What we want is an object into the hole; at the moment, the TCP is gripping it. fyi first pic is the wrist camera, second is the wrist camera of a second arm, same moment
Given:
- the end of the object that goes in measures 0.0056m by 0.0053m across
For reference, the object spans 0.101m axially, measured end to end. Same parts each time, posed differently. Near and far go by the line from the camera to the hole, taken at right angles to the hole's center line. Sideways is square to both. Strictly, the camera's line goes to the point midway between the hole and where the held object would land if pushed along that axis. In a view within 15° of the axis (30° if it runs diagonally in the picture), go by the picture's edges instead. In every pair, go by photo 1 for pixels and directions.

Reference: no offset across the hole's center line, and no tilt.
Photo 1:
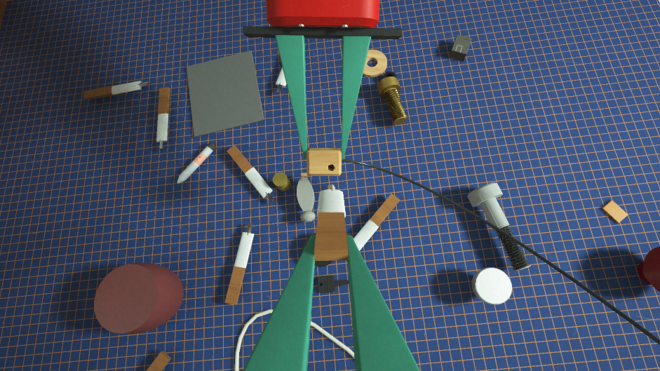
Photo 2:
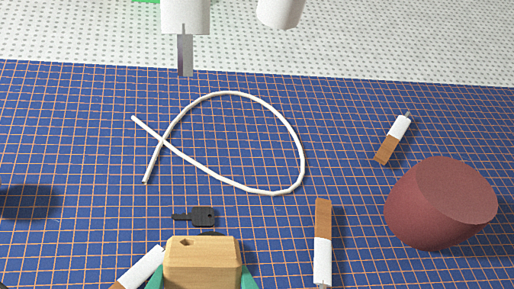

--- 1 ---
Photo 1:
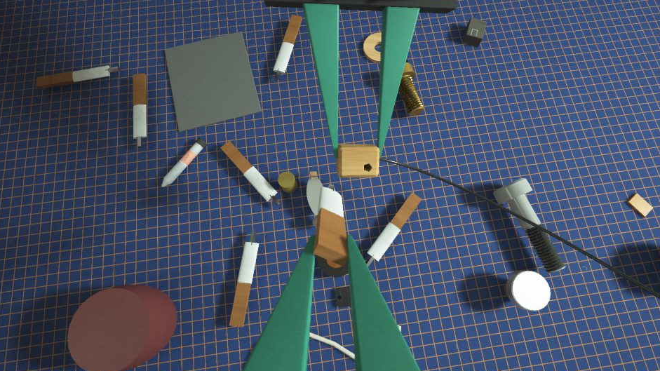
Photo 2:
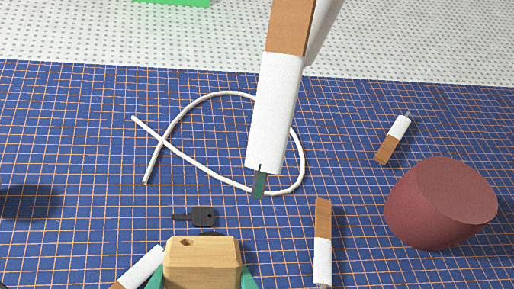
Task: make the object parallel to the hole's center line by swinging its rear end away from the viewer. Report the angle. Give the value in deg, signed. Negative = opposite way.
4
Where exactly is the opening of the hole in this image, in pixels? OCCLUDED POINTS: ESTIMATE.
(367, 167)
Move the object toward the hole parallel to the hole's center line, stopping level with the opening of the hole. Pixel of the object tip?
(328, 181)

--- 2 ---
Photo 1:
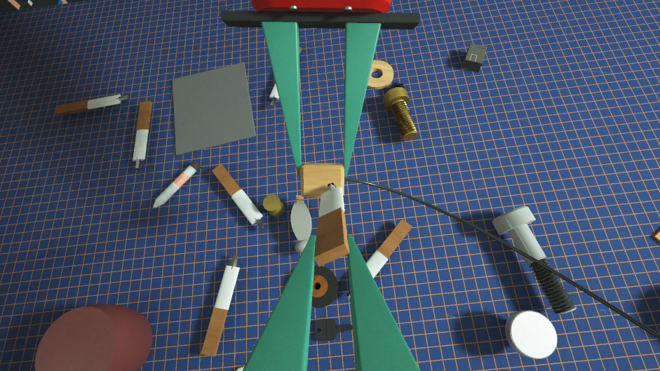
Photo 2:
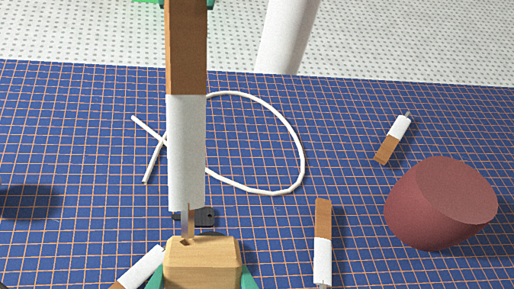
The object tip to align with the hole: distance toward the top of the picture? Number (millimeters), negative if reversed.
-0.2
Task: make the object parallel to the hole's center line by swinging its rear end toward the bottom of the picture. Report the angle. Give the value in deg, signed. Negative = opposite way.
-5
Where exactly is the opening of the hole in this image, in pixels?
(331, 187)
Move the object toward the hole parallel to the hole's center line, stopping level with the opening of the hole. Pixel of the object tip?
(331, 186)

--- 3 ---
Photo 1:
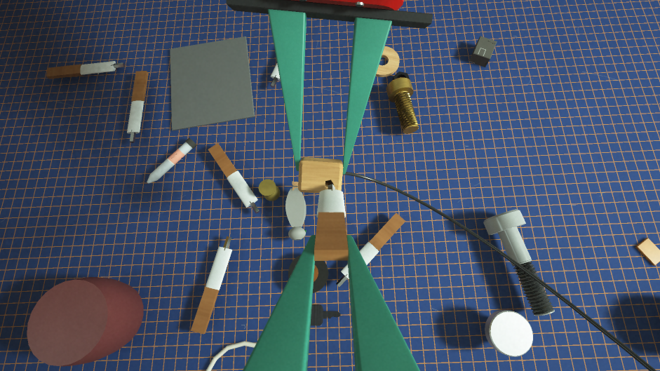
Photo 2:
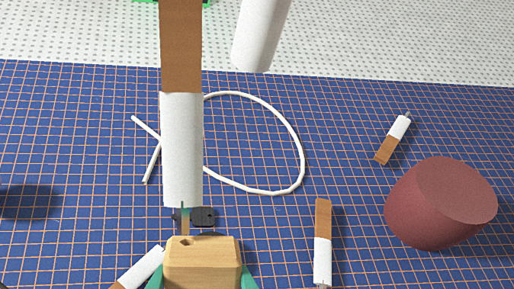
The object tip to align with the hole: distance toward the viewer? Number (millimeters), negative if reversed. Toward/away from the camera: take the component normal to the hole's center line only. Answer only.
1.6
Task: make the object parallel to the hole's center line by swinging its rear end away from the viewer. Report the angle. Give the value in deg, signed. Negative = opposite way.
0
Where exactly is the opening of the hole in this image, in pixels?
(328, 184)
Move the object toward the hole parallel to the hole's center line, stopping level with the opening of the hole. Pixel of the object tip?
(331, 186)
